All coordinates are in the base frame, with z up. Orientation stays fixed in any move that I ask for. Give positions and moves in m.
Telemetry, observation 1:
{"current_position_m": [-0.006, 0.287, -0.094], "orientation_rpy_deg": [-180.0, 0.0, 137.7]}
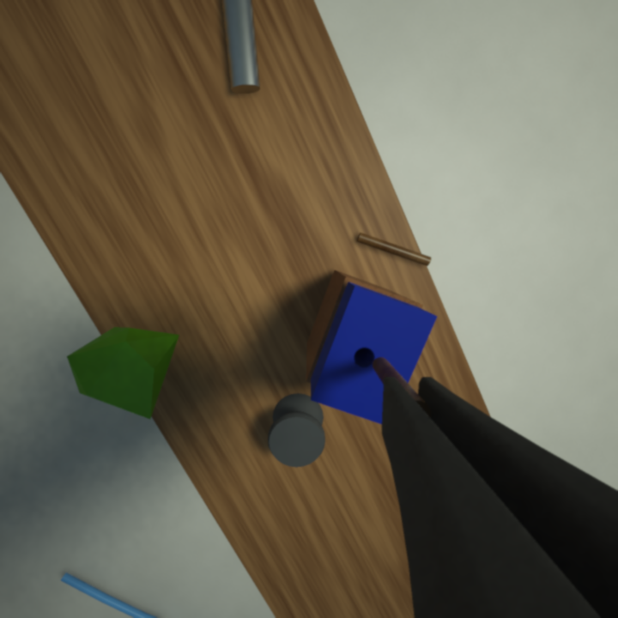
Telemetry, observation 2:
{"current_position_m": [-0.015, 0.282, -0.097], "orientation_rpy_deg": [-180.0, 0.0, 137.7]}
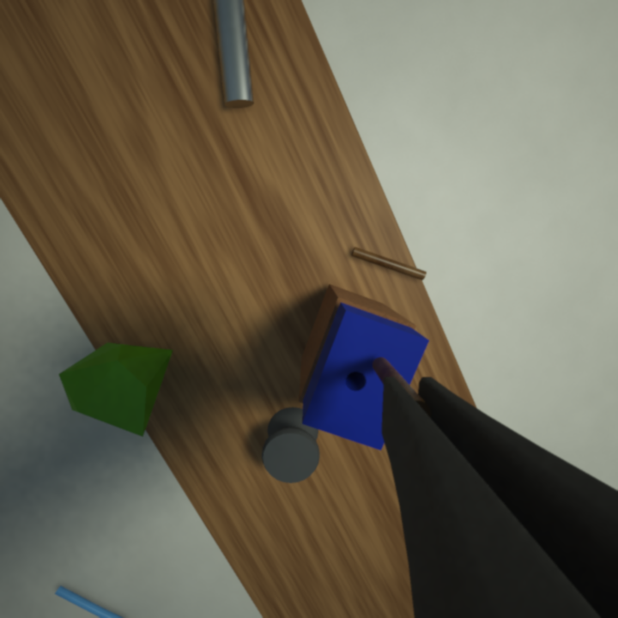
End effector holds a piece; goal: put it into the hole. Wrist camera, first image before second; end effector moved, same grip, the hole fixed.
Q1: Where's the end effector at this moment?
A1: [-0.015, 0.282, -0.097]

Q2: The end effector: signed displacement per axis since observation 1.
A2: [-0.009, -0.005, -0.003]
